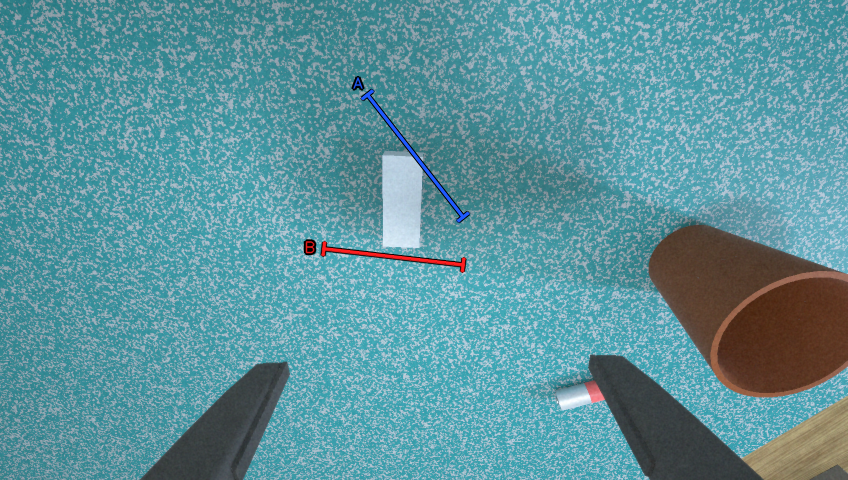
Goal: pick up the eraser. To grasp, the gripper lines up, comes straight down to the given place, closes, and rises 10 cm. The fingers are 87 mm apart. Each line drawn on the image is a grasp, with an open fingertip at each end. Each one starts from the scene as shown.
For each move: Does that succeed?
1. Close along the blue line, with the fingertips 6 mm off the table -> No
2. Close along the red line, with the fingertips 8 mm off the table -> No
